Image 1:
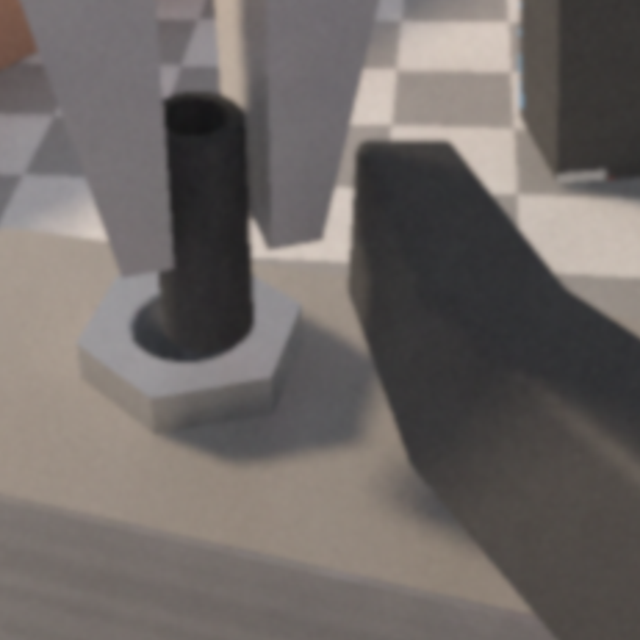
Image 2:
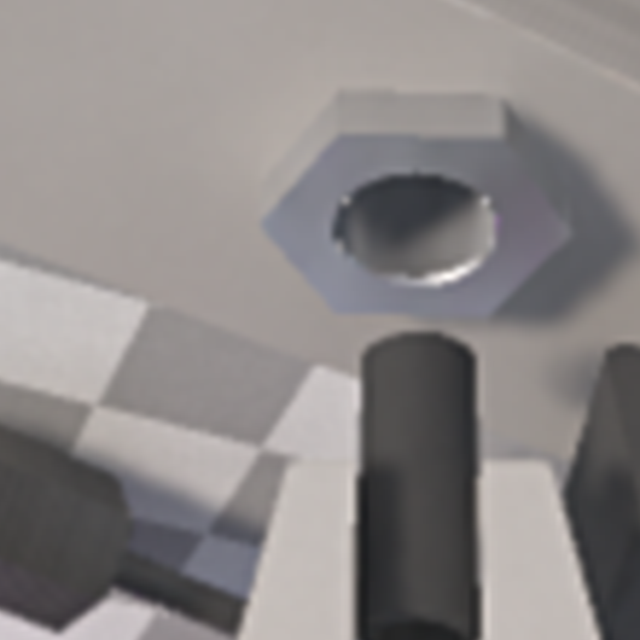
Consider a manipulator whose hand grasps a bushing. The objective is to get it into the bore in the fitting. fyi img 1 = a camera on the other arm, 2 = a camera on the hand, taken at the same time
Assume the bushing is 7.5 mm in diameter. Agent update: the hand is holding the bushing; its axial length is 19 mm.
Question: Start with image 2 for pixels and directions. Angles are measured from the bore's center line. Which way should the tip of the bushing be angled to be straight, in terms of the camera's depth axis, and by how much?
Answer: Away from the camera, 5°

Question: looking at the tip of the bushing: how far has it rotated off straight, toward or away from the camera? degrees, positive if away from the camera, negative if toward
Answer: -5°

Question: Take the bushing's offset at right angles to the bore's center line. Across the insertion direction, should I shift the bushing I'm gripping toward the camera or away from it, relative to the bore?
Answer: I should shift it toward the camera.

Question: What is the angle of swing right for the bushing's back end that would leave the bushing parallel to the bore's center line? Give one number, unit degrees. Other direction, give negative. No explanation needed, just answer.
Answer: 0
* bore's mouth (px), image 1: (189, 323)
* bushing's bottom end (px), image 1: (208, 320)
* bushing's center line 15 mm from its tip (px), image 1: (198, 165)
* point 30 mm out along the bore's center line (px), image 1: (158, 5)
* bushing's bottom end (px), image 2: (418, 363)
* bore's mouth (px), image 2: (415, 229)
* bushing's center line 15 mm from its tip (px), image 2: (418, 573)
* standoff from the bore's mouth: 5 mm
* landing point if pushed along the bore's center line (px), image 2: (419, 300)
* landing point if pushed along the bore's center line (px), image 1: (212, 373)
